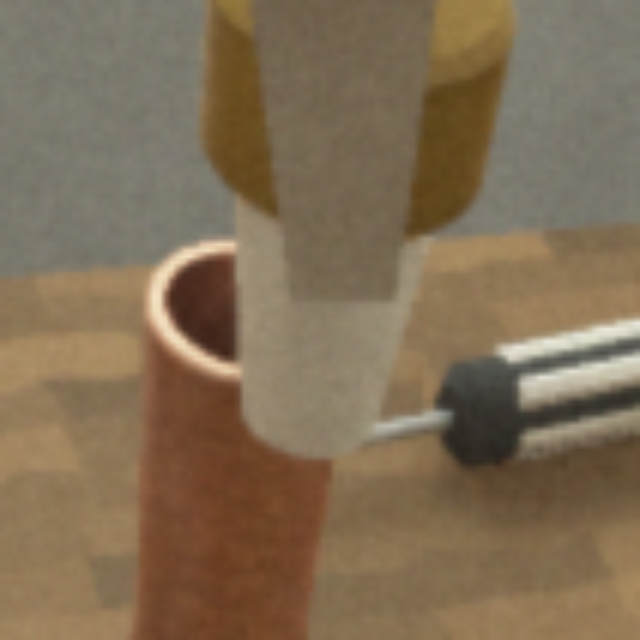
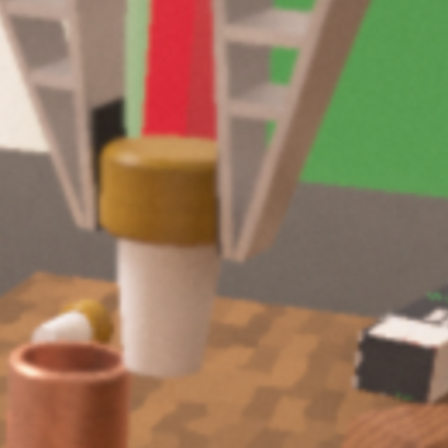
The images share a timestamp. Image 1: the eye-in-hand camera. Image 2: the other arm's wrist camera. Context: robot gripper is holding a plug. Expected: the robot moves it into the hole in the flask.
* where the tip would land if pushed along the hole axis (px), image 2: [162, 371]

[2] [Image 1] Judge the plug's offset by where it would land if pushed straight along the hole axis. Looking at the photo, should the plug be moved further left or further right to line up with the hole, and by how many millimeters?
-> Further left, 5.5 mm

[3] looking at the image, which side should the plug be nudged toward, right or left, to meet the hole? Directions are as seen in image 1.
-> left

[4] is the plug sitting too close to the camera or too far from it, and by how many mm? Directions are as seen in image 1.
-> too close to the camera, 12.0 mm

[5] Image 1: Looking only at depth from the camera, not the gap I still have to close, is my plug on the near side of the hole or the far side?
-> It's on the near side.
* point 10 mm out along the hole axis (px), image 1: [263, 182]
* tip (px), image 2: [162, 365]
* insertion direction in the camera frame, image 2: [-0.05, 0.90, 0.42]
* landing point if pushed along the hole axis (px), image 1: [307, 420]
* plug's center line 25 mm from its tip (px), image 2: [174, 181]
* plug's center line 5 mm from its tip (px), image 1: [316, 350]
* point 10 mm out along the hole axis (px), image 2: [75, 288]
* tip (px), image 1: [308, 410]
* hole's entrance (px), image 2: [71, 357]
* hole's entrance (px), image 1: [251, 308]

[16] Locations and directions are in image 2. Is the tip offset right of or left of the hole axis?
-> right

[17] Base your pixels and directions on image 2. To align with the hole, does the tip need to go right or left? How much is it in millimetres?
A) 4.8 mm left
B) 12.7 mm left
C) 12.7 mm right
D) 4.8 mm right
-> B
